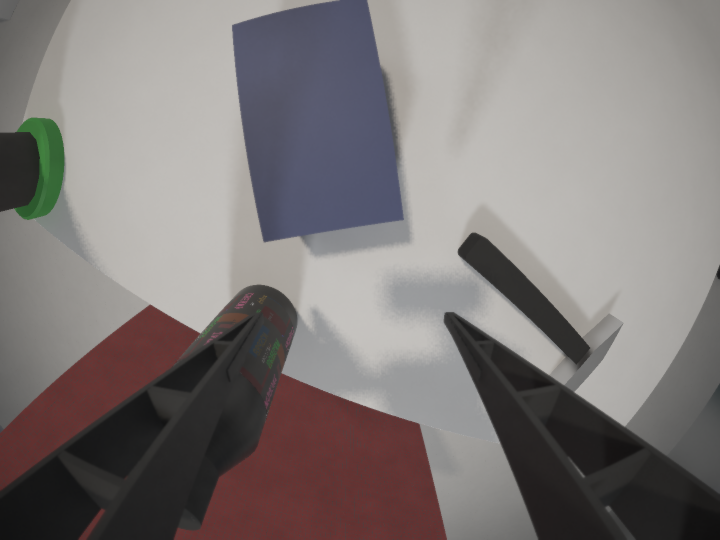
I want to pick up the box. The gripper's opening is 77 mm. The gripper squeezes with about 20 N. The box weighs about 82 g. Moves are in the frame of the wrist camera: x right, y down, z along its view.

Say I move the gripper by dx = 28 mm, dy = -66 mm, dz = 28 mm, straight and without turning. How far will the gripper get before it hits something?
About 40 mm

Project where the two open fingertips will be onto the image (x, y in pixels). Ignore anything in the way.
(334, 181) and (476, 186)

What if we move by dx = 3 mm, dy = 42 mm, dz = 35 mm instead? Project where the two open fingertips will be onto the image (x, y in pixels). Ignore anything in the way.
(292, 380) and (428, 379)

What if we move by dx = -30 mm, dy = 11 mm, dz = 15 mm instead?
(219, 331) and (373, 335)

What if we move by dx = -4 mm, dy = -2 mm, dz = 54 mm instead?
(284, 300) and (413, 300)

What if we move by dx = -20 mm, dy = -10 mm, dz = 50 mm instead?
(257, 286) and (387, 287)

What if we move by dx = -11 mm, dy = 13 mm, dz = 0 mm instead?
(241, 345) and (418, 347)

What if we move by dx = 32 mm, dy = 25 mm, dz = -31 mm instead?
(331, 406) and (540, 389)

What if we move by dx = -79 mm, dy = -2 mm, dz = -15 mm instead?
(106, 307) and (246, 316)

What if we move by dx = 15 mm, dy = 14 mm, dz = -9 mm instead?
(294, 357) and (482, 353)
